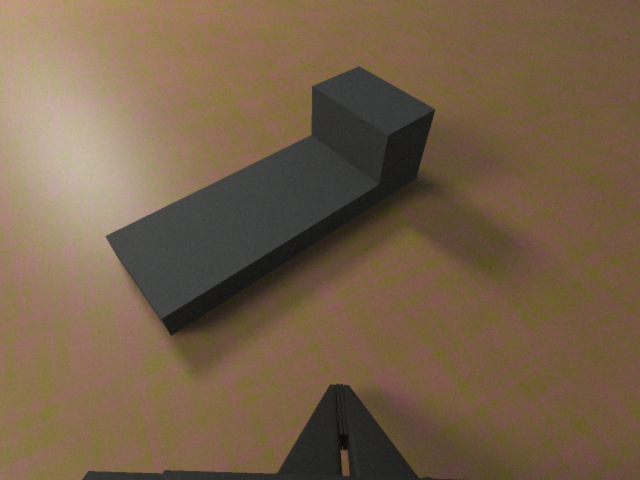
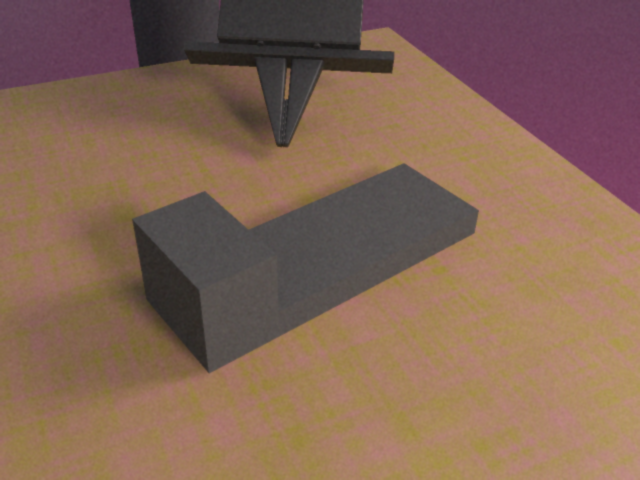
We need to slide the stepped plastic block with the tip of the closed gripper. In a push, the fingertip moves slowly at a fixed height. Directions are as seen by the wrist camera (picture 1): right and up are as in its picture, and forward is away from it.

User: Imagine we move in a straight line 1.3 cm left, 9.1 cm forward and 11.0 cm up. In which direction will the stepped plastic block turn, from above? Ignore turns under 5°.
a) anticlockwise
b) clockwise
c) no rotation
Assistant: c
